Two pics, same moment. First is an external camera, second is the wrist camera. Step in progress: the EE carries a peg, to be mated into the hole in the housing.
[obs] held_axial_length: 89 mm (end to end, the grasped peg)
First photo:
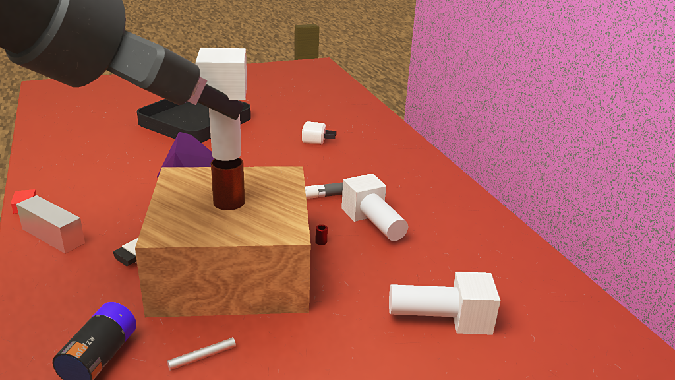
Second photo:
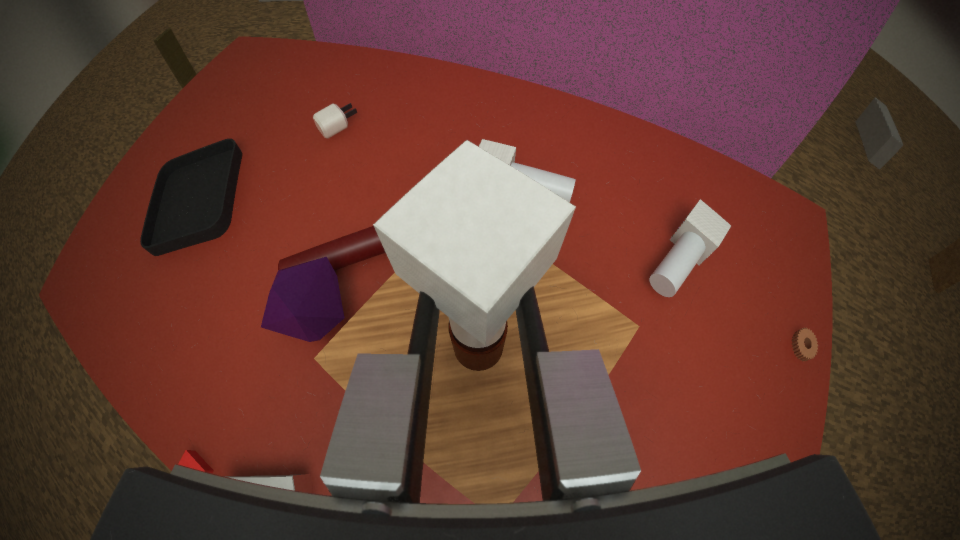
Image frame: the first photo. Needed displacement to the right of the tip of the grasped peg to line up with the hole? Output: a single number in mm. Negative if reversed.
0.0
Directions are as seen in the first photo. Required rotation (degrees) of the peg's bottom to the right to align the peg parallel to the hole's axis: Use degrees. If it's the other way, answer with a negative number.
0
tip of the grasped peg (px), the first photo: [226, 154]
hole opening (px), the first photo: [227, 162]
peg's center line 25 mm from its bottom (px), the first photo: [225, 127]
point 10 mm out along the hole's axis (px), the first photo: [226, 152]
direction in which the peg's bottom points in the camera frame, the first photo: [-0.04, 0.87, 0.49]
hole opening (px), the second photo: [478, 326]
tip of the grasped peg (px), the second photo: [478, 321]
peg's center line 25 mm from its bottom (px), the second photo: [477, 301]
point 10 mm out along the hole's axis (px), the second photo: [477, 319]
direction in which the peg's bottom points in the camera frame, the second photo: [0.00, 0.42, 0.91]
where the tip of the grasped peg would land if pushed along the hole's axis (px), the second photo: [478, 326]
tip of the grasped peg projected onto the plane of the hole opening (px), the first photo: [227, 162]
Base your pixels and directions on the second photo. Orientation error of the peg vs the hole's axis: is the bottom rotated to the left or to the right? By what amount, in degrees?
0°
